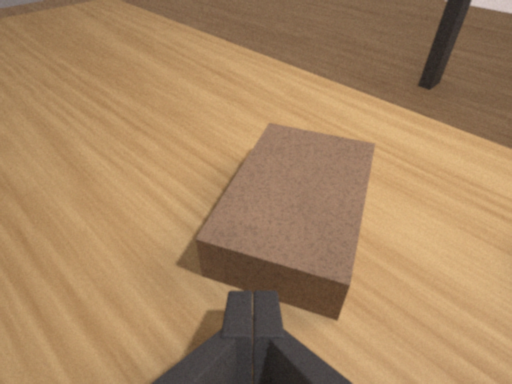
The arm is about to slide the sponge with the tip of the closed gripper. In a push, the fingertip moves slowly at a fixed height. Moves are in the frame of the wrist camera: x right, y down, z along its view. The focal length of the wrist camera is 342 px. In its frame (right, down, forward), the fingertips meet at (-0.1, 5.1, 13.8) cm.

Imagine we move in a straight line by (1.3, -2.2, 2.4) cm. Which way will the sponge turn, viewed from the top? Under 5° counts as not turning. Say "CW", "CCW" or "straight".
straight

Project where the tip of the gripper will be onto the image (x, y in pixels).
(280, 252)

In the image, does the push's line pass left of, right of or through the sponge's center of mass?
Through it

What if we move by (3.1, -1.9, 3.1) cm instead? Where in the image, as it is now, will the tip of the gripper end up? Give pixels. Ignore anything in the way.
(316, 256)

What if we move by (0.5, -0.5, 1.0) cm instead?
(263, 298)
